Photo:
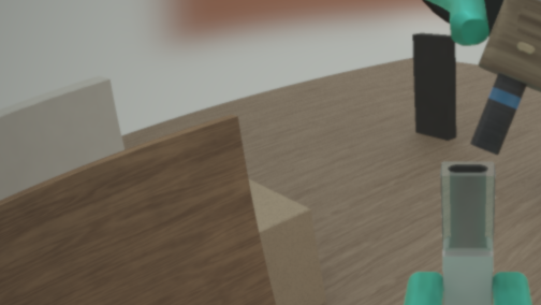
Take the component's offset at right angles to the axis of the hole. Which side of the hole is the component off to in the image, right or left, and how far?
Right, 3 mm

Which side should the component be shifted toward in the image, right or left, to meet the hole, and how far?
Left, 3 mm

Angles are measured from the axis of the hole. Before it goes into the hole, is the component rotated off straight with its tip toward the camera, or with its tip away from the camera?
It's rotated with its tip toward the camera.

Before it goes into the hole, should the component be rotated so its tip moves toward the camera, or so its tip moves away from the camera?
It should be rotated so its tip moves away from the camera.

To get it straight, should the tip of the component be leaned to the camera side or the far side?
Lean it 16° to the far side.

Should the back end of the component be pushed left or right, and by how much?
Left, 21°

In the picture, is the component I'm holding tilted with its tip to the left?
Yes

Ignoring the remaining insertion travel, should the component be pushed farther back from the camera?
No.

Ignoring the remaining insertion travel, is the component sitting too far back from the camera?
Yes.
